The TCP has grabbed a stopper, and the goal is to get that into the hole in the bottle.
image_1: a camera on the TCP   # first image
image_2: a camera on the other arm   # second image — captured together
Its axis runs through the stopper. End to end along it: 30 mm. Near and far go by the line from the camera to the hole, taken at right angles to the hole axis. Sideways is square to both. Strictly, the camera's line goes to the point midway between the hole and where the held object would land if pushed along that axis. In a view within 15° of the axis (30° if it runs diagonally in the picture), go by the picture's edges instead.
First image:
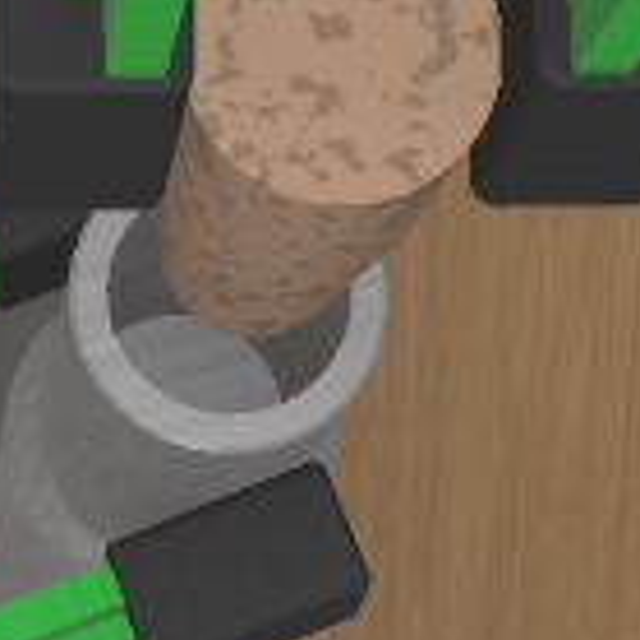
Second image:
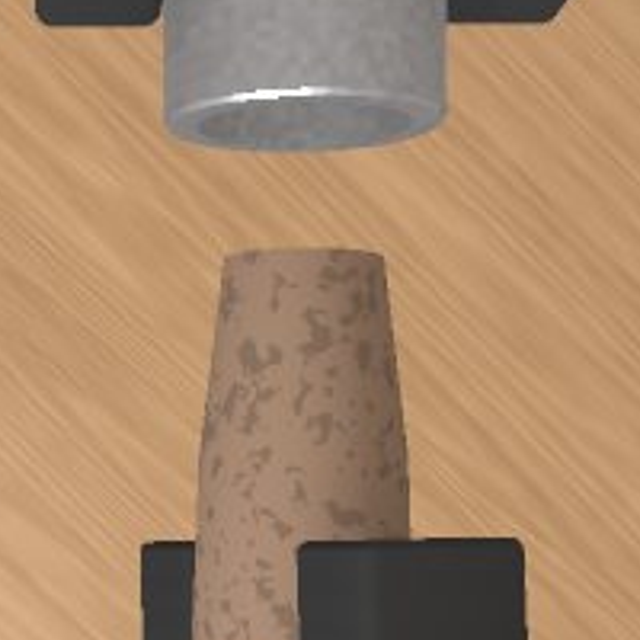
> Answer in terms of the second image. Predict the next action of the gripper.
It's lined up and straight, so guide it straight in.

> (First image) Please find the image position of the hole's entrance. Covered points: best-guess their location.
(229, 293)

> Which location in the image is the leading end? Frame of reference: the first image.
(253, 241)

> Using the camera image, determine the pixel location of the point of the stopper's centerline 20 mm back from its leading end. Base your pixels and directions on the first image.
(307, 122)

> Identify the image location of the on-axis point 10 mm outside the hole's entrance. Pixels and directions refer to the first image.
(250, 242)

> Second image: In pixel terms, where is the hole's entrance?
(303, 125)

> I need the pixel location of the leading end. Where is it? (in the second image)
(303, 258)

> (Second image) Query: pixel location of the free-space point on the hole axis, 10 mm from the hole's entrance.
(304, 254)

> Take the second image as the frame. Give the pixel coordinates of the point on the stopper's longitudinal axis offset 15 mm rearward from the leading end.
(302, 454)

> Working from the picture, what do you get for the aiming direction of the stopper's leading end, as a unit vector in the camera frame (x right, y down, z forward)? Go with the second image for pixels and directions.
[0.01, -1.00, 0.06]

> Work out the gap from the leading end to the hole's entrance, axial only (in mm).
10.3

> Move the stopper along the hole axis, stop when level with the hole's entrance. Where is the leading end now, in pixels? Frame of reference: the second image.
(302, 126)

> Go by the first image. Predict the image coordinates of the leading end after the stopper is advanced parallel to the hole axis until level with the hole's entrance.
(231, 294)
